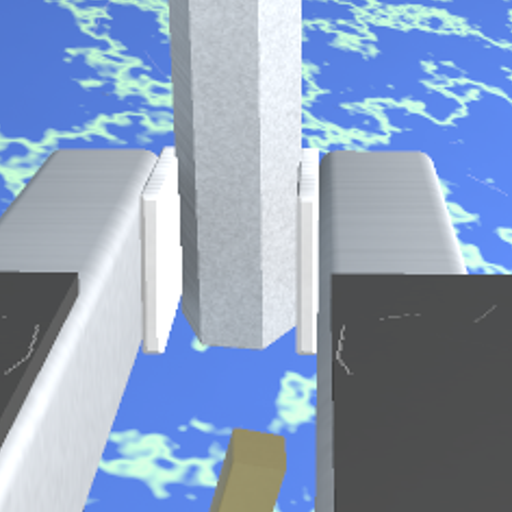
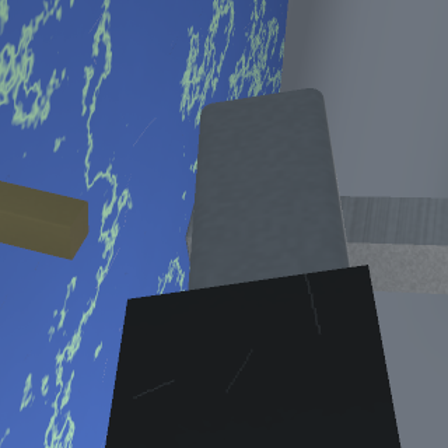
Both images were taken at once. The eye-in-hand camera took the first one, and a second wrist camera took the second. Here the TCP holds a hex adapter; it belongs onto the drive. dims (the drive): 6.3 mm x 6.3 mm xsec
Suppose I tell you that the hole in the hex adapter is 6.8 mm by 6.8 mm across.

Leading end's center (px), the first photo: (241, 318)
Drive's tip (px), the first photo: (259, 448)
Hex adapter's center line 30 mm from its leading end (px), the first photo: (236, 68)
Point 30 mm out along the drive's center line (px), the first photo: (325, 233)
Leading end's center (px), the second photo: (202, 238)
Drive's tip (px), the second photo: (79, 230)
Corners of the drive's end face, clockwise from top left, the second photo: (87, 199), (88, 233), (71, 261), (69, 227)
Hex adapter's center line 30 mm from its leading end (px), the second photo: (427, 245)
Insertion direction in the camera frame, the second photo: [-0.96, -0.19, 0.21]
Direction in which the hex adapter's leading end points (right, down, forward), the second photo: [-0.94, 0.03, 0.33]
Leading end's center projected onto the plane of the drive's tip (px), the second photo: (70, 206)
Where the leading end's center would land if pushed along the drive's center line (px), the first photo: (202, 455)
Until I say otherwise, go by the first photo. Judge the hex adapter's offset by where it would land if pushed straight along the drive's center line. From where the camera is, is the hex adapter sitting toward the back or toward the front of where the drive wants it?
front
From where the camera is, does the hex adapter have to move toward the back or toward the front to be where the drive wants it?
back
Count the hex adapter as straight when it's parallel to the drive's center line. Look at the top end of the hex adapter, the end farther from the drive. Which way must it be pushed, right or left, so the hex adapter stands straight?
Right
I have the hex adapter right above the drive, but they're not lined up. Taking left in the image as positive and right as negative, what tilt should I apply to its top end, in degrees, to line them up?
-14°
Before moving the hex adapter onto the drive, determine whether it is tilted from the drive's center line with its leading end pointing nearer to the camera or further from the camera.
Further
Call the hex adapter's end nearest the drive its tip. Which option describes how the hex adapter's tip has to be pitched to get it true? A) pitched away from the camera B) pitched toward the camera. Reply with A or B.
B
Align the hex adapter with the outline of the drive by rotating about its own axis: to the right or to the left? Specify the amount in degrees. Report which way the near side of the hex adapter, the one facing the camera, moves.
Left, 20°
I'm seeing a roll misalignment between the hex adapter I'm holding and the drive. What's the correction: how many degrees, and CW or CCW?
20° CW
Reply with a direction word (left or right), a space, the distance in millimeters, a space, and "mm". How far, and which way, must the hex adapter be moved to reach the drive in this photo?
right 6.1 mm
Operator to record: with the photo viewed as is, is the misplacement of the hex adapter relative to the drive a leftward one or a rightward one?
Leftward
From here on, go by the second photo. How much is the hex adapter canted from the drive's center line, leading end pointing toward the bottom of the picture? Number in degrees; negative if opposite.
10
